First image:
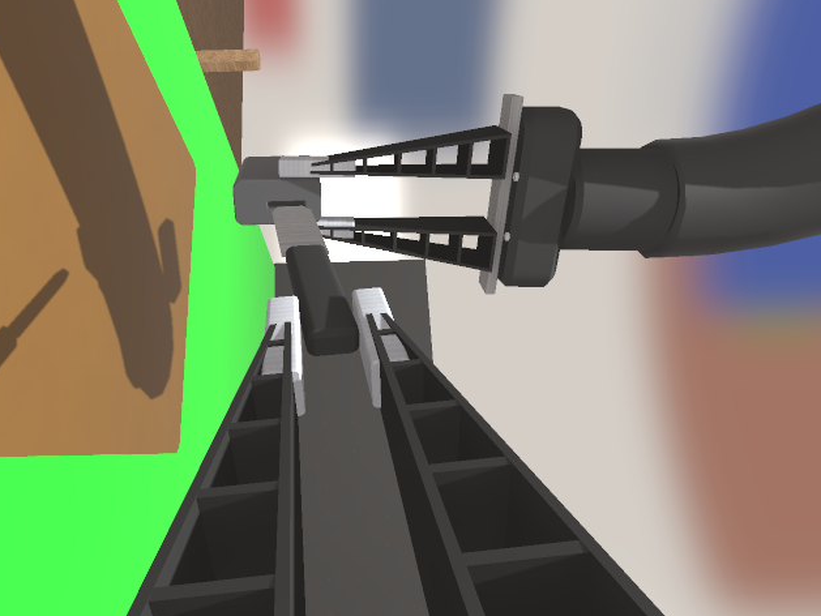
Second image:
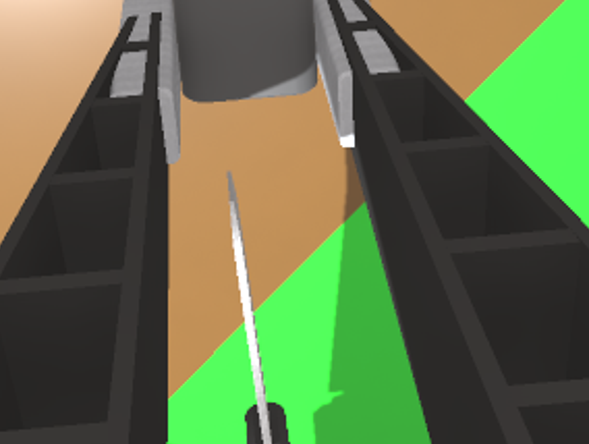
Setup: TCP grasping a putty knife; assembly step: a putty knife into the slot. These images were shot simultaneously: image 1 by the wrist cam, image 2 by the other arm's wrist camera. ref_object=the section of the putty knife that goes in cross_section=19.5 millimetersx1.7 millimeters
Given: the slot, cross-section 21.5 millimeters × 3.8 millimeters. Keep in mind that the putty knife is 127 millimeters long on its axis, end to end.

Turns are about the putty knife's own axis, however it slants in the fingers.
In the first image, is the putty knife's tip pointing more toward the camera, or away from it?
away
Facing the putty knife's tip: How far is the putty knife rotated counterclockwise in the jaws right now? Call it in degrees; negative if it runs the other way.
5
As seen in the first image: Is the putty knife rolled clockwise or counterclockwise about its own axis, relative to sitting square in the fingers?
clockwise
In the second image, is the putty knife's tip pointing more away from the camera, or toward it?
toward
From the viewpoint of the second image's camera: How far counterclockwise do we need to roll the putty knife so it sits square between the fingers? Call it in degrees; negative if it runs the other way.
-5
